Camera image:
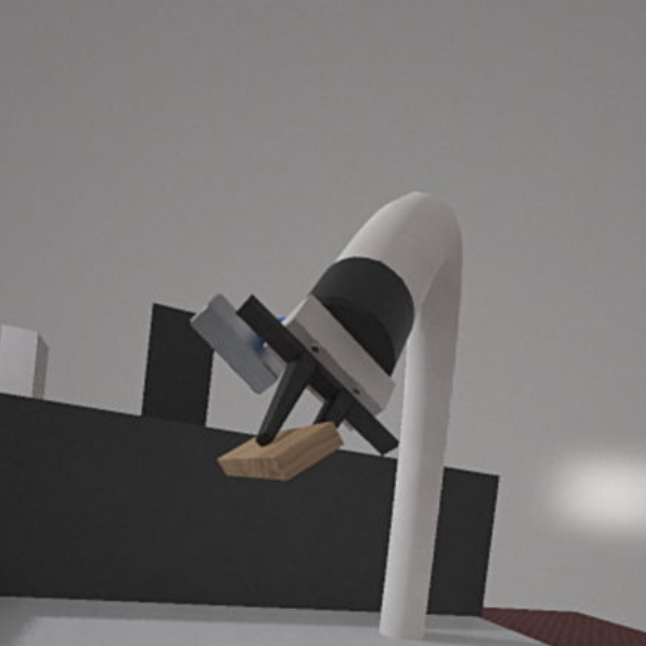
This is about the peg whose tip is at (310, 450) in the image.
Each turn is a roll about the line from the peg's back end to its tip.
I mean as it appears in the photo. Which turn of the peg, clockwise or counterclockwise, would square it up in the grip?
Counterclockwise

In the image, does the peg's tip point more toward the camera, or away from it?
Toward
